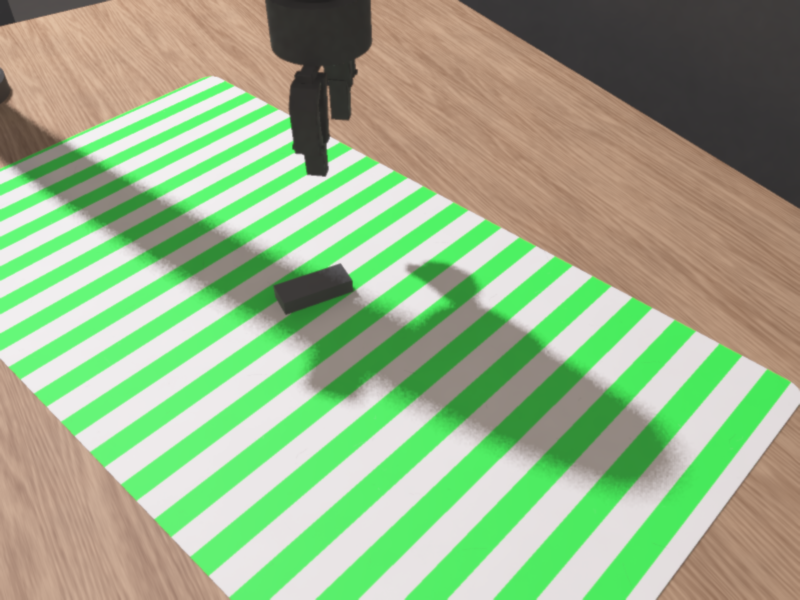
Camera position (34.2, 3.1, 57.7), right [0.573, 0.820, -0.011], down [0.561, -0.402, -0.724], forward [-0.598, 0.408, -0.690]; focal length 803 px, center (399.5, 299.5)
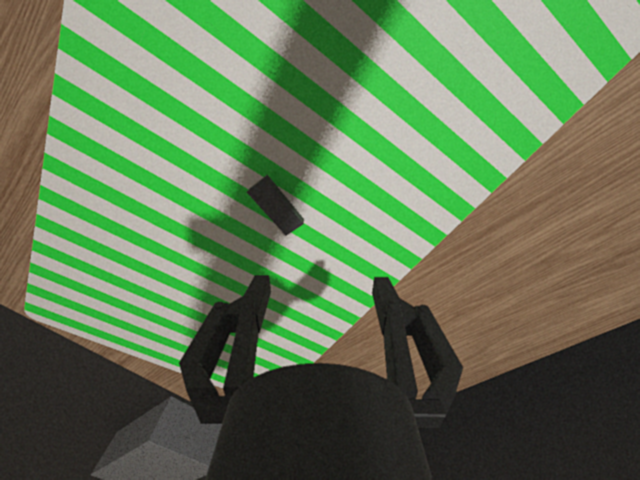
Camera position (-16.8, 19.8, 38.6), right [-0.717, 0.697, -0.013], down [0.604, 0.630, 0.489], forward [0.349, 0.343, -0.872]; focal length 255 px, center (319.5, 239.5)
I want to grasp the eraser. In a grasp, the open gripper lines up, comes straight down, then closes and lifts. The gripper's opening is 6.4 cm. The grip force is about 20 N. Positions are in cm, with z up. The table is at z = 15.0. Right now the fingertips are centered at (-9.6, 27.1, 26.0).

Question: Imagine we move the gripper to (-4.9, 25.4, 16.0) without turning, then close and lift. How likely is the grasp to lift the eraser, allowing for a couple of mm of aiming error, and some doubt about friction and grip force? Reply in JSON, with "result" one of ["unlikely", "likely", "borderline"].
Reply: {"result": "unlikely"}

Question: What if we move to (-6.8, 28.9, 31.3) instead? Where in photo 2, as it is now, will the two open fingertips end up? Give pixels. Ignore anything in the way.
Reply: (242, 399) and (368, 402)

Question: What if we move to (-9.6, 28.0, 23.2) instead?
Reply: (286, 266) and (373, 267)

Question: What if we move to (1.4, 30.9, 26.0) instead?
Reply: (219, 381) and (296, 383)

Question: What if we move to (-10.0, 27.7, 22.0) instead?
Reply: (289, 251) and (373, 252)
